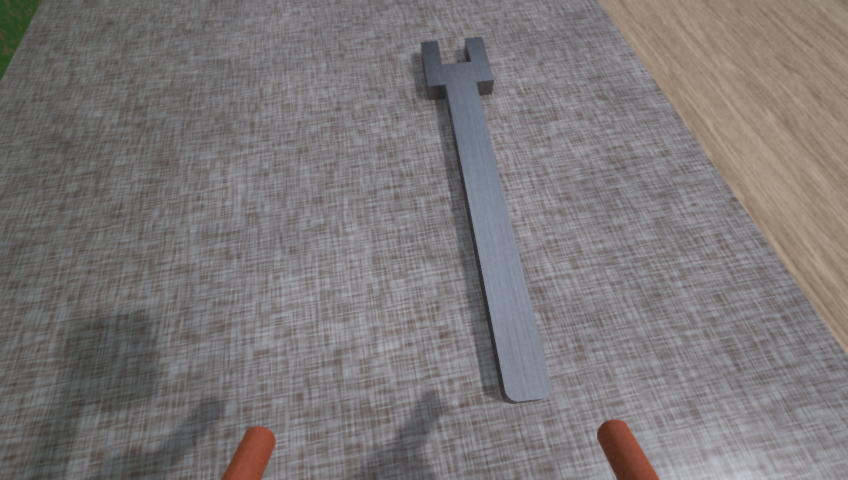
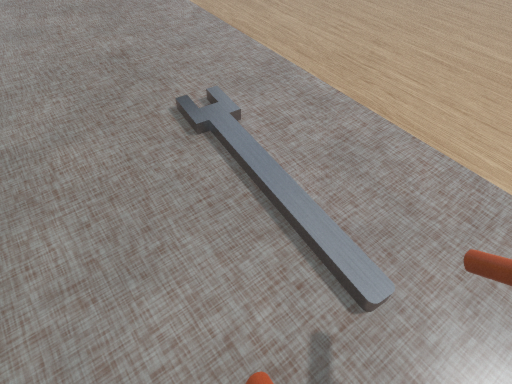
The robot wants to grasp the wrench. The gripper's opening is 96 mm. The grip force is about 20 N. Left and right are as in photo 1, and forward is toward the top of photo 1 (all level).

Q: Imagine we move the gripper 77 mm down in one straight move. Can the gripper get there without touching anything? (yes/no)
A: no

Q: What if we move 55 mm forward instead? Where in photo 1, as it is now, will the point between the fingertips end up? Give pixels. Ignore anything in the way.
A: (433, 267)

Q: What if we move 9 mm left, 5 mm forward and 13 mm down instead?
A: (408, 418)

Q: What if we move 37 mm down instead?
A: (435, 437)

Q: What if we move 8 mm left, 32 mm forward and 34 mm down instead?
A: (414, 351)

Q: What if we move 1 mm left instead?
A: (433, 436)

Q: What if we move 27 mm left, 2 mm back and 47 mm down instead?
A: (368, 442)

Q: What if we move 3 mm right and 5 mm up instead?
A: (445, 433)

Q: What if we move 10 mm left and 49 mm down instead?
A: (410, 437)
